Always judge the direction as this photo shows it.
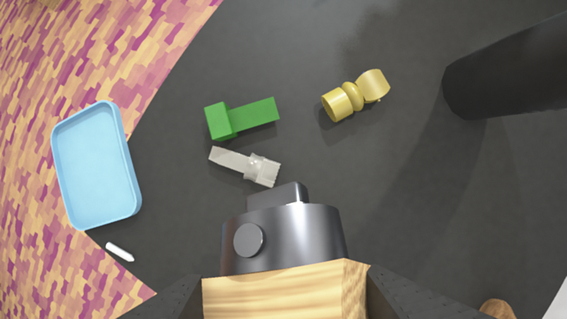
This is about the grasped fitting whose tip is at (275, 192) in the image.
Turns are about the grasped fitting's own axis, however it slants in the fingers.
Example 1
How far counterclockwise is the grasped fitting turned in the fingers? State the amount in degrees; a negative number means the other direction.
30
